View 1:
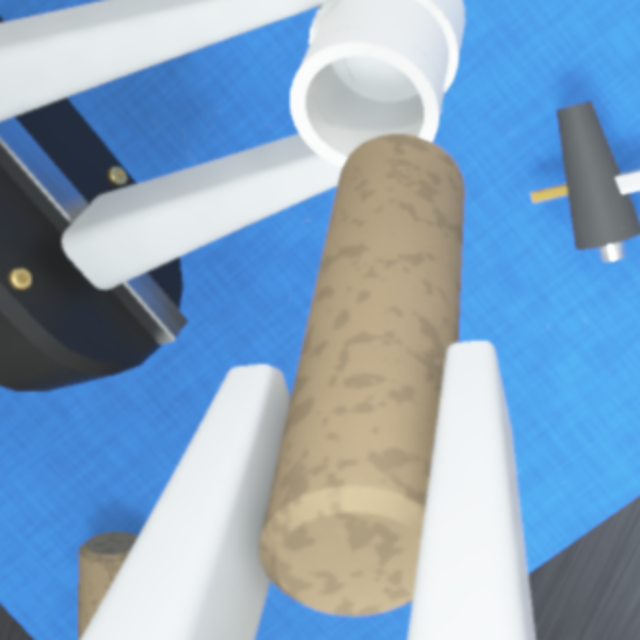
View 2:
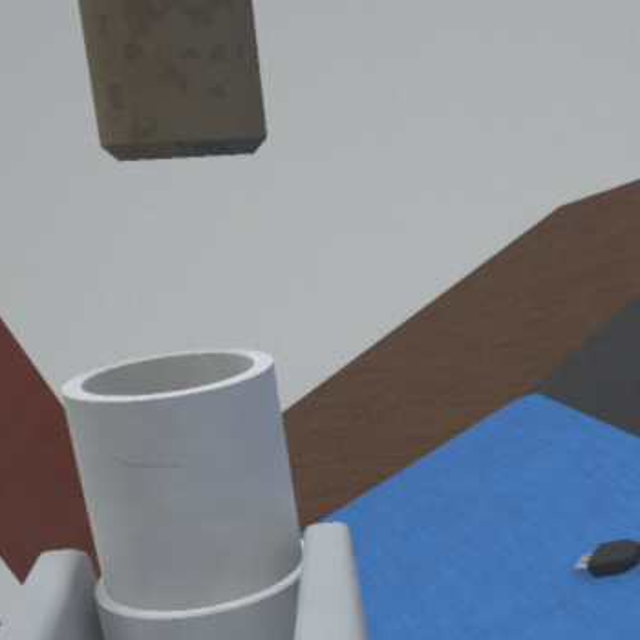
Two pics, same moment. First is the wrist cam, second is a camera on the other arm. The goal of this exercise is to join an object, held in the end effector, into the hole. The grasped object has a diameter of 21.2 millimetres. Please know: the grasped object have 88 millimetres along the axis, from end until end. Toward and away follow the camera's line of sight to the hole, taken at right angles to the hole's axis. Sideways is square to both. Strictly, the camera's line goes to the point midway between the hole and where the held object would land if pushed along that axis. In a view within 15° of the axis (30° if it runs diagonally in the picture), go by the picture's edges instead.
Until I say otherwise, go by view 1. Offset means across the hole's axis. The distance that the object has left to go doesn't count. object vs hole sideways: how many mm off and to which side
9.8 mm, right
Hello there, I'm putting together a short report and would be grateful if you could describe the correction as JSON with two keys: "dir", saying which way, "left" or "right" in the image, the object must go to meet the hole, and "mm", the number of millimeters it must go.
{"dir": "left", "mm": 9.8}
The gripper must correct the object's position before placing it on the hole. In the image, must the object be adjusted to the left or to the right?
To the left
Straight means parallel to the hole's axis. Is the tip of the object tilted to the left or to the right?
The tip is tilted to the left.
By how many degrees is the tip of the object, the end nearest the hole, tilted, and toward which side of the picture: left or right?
3° to the left
